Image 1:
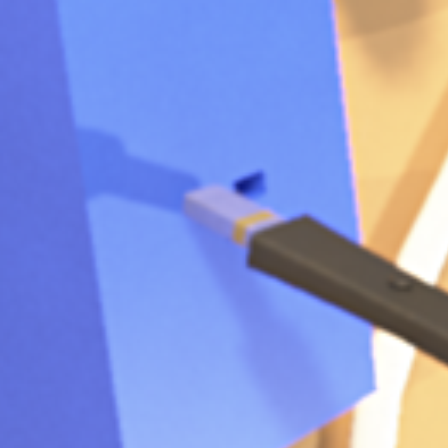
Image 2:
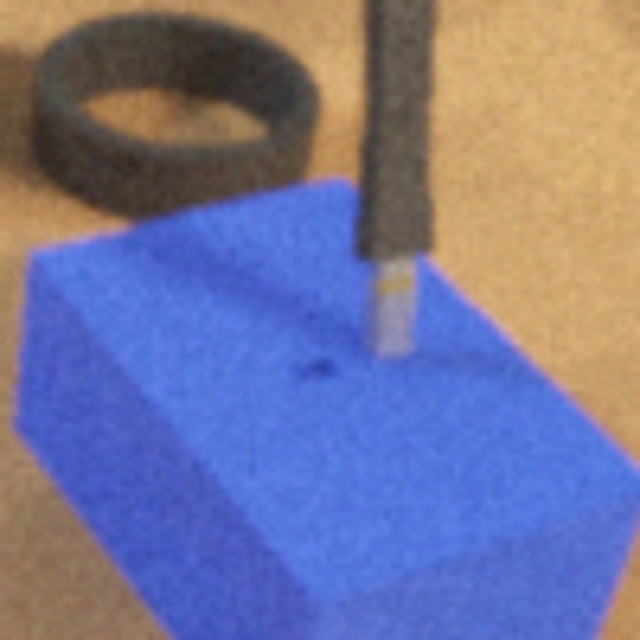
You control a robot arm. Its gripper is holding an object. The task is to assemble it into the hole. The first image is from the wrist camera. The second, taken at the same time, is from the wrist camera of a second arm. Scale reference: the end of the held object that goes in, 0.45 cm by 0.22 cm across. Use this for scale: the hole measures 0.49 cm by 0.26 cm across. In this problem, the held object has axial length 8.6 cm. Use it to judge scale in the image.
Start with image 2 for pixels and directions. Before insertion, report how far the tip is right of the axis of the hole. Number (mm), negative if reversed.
6.8
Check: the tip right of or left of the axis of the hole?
Right
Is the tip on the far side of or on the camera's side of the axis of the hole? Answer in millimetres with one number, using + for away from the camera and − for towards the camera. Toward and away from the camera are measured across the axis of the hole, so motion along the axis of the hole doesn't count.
4.7
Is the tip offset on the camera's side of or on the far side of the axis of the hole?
Far side
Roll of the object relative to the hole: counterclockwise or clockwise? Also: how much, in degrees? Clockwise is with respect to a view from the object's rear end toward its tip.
0°
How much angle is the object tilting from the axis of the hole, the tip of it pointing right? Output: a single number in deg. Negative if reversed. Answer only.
10
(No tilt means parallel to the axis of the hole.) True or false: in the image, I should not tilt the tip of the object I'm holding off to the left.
False
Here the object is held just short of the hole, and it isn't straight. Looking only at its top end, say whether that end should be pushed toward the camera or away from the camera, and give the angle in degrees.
Toward the camera, 17°
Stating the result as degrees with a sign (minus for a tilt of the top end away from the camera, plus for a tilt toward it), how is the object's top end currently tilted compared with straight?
-17°
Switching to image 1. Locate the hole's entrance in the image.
(250, 188)
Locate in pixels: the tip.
(199, 199)
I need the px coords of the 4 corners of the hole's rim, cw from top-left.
(232, 181), (263, 169), (266, 194), (236, 207)
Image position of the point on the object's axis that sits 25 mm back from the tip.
(405, 305)
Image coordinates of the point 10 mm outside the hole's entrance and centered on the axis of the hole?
(331, 191)
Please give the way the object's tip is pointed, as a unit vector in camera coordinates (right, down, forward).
[-0.76, -0.34, 0.55]
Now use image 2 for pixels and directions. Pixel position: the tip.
(388, 352)
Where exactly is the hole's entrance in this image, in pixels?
(313, 370)
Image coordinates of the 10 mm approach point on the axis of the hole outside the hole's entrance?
(330, 288)
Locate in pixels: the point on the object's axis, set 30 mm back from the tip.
(399, 53)
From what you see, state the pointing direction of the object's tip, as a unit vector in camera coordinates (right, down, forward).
[0.02, 0.89, 0.45]
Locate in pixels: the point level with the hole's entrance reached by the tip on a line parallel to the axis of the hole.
(387, 356)
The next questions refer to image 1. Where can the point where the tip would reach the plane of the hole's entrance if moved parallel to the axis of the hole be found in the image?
(194, 198)
